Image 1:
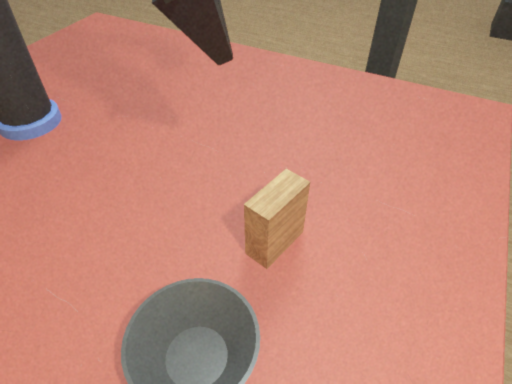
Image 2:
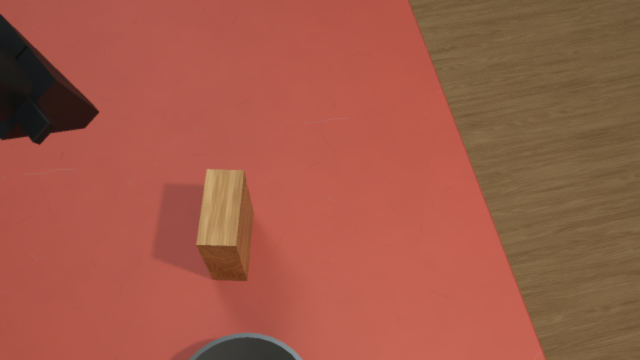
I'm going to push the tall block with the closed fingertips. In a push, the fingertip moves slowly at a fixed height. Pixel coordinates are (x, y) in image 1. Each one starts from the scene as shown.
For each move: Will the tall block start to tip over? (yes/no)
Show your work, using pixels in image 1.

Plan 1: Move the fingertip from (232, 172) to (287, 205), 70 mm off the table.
Center of mass: (276, 219)
The push is 70 mm up, and the edge of the base is 15 mm past the center of mass.
Tipping takes table friction over about 0.2, and most tables have more.
Answer: yes

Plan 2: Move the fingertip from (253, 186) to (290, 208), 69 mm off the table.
Center of mass: (276, 219)
The push is 69 mm up, and the edge of the base is 15 mm past the center of mass.
Tipping takes table friction over about 0.2, and most tables have more.
Answer: yes
